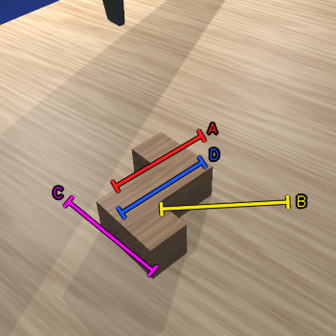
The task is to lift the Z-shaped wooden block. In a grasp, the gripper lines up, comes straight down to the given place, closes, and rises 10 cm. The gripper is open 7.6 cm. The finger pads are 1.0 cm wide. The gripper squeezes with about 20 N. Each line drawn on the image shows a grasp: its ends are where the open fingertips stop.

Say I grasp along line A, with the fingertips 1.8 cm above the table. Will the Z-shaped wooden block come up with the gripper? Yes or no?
Yes
